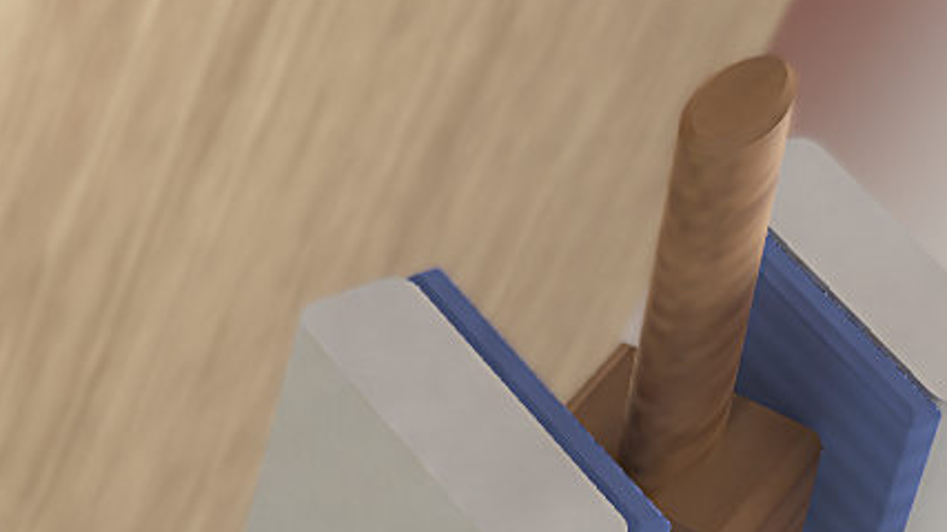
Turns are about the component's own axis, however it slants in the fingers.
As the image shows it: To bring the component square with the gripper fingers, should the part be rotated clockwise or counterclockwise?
clockwise
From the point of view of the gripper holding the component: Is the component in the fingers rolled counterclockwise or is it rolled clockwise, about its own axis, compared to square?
clockwise
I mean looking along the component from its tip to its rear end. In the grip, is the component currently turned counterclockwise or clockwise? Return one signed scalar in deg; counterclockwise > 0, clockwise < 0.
25
